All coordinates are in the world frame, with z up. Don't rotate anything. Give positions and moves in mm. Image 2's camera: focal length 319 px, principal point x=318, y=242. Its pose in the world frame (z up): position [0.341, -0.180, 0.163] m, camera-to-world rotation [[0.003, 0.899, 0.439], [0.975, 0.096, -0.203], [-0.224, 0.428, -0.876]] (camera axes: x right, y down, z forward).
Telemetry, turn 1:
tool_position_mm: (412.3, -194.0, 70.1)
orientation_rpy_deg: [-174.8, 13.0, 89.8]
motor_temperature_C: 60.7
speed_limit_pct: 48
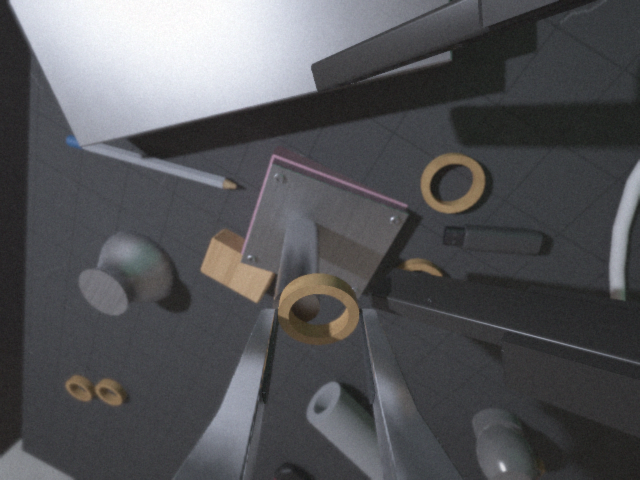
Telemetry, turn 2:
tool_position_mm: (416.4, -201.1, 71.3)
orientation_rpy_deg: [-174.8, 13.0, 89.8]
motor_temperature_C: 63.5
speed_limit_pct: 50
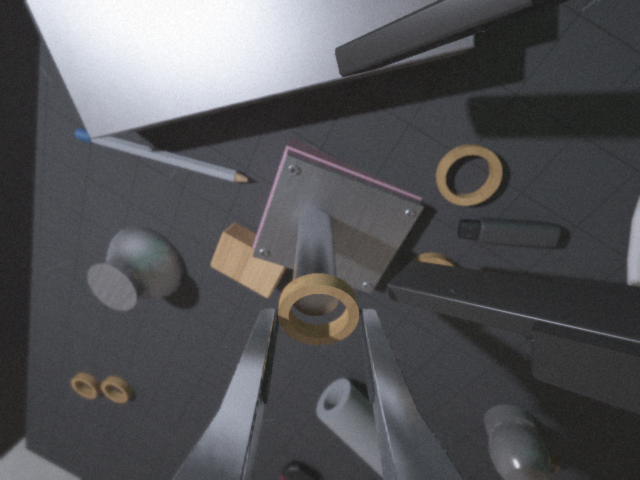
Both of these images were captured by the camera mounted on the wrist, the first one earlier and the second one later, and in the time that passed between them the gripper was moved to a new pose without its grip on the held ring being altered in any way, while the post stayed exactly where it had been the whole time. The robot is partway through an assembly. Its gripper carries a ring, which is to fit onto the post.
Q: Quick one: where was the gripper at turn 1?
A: (412.3, -194.0, 70.1)

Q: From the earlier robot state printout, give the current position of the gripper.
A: (416.4, -201.1, 71.3)

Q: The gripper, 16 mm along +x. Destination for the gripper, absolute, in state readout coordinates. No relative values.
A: (432.4, -201.1, 71.3)

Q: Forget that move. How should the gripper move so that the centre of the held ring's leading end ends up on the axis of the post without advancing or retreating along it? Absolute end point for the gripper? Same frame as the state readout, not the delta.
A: (414.9, -202.3, 71.7)
